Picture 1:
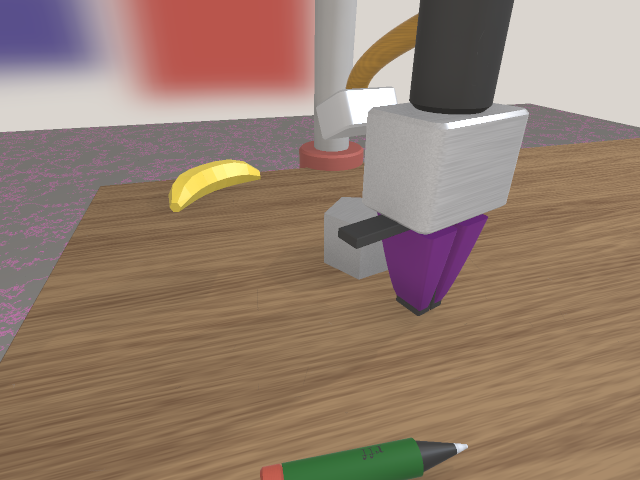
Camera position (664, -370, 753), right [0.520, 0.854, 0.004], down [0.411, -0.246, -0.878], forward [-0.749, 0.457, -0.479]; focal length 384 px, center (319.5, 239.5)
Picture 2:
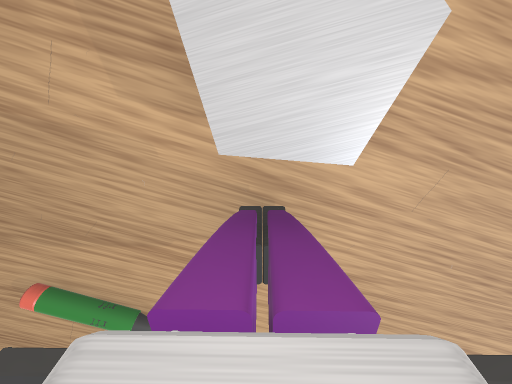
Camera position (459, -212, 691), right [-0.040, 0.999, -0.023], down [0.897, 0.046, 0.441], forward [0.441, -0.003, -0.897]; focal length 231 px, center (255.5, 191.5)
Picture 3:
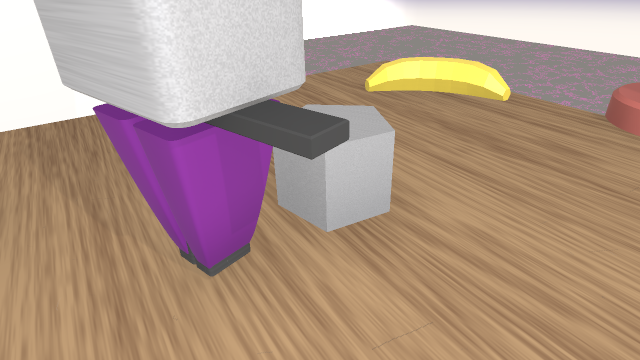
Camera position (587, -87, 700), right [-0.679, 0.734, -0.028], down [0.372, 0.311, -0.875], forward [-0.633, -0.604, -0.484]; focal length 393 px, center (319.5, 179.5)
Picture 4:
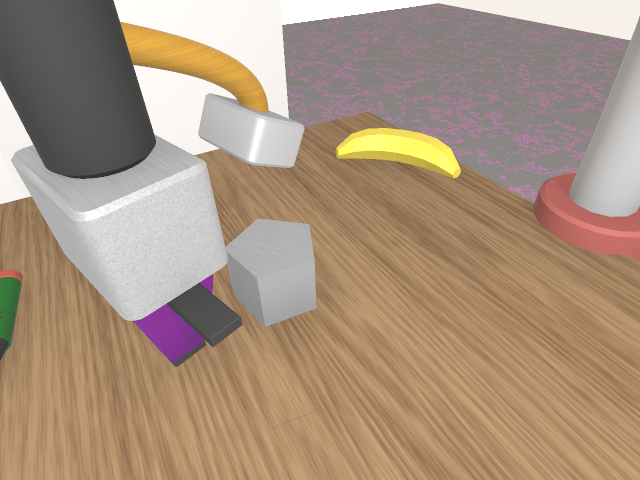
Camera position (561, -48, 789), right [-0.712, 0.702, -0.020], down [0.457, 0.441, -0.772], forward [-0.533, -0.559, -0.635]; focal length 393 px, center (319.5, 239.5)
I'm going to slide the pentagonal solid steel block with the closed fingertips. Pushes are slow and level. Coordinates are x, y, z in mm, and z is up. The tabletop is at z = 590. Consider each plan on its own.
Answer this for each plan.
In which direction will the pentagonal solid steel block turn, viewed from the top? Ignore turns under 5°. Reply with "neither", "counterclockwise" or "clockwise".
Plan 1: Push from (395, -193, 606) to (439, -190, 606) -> clockwise
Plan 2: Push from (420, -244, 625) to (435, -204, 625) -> clockwise
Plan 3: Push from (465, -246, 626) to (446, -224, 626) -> clockwise
